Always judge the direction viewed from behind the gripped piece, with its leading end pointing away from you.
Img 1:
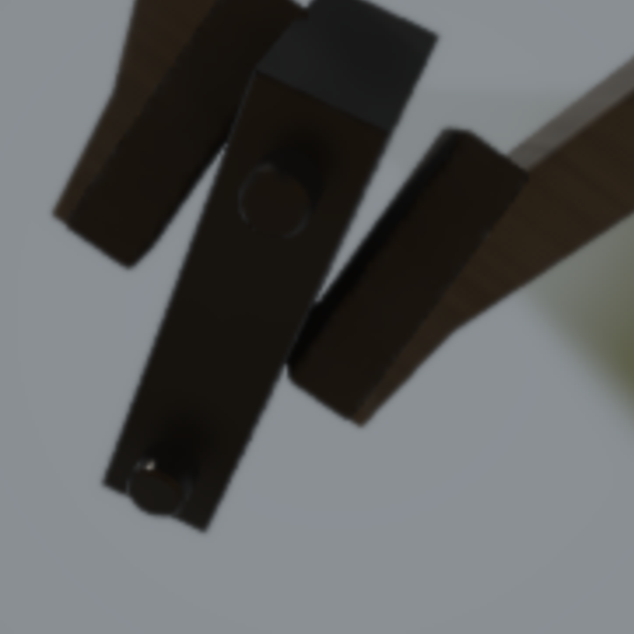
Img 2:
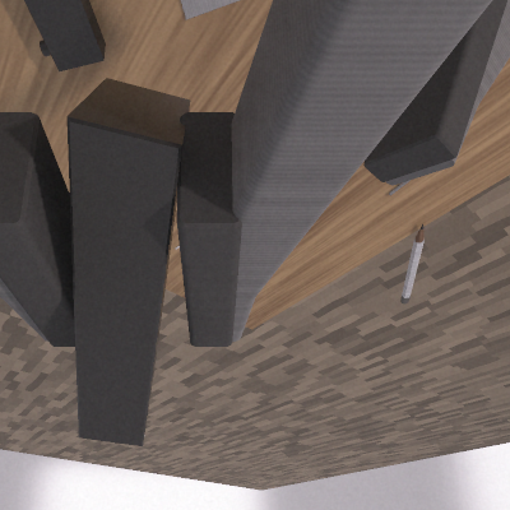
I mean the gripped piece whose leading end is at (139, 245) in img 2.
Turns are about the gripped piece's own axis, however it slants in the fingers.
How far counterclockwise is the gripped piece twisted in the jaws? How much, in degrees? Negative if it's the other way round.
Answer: -12
